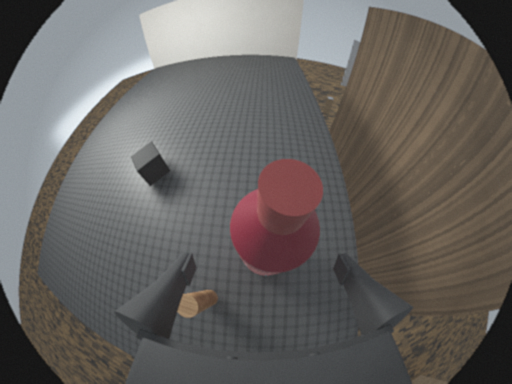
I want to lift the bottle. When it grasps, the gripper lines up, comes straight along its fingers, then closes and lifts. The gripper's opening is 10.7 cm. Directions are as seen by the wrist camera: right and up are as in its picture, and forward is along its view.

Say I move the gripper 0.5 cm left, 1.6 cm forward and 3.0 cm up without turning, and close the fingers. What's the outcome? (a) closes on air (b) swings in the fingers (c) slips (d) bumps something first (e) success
e

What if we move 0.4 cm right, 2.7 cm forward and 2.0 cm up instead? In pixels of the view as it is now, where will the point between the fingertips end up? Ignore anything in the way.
[270, 230]

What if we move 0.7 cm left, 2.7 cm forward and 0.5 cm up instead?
[256, 246]

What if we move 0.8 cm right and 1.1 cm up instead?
[278, 251]

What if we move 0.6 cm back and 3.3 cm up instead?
[268, 222]
